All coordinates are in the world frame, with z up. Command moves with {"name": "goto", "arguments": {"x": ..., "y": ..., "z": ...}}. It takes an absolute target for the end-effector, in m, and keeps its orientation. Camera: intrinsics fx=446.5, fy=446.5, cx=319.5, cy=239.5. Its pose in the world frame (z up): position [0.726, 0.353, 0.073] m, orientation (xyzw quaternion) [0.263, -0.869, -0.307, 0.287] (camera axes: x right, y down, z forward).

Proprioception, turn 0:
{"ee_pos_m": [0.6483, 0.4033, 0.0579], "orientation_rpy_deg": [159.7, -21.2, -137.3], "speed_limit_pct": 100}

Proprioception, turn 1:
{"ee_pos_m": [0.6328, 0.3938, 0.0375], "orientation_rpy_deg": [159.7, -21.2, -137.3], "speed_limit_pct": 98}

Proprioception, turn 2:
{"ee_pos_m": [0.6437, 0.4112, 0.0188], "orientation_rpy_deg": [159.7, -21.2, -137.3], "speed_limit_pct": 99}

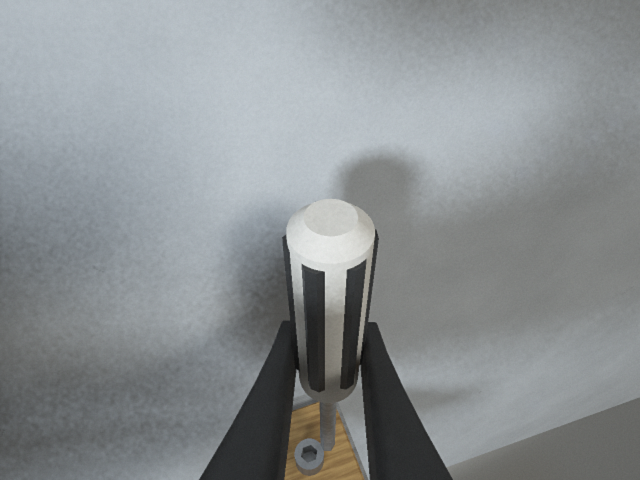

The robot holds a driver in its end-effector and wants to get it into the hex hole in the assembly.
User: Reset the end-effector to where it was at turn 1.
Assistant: {"name": "goto", "arguments": {"x": 0.6328, "y": 0.3938, "z": 0.0375}}
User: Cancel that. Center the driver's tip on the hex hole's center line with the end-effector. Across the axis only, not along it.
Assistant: {"name": "goto", "arguments": {"x": 0.6486, "y": 0.4157, "z": 0.0193}}
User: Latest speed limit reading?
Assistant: 99%
